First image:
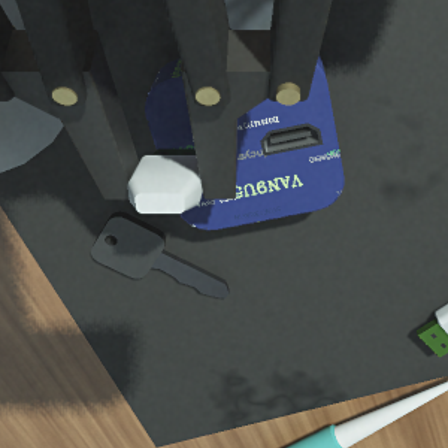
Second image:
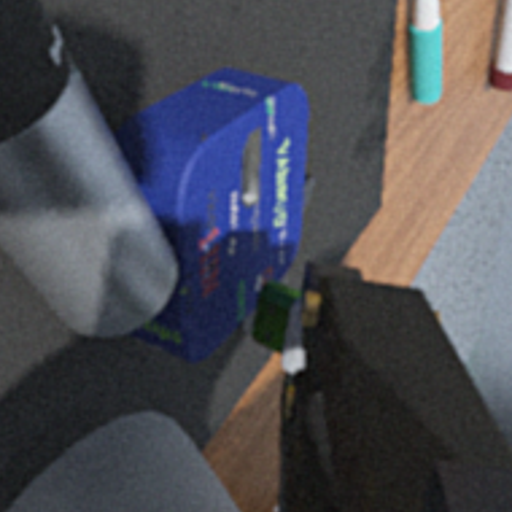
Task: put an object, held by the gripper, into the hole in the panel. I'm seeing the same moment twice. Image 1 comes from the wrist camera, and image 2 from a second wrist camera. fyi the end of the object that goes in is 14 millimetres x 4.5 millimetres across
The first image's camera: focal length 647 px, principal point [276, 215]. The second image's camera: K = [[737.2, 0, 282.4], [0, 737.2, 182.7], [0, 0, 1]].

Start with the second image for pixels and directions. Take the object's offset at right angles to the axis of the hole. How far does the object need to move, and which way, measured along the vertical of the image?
25.9 mm toward the top
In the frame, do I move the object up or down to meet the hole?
up
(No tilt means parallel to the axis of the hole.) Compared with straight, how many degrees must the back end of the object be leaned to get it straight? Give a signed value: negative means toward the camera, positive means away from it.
+4°
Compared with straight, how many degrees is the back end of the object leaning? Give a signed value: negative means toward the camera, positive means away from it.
-4°
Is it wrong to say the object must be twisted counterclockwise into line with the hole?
No
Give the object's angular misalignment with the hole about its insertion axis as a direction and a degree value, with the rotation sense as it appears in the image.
clockwise 12 deg
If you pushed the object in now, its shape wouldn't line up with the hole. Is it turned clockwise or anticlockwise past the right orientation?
It's turned clockwise past it.
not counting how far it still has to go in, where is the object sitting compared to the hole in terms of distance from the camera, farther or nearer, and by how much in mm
farther, 15.5 mm
